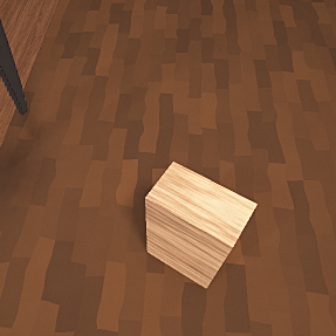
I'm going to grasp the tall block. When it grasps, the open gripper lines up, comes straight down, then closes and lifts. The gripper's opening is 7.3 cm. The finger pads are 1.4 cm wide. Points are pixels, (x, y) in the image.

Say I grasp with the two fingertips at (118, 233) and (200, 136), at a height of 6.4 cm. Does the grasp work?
Yes
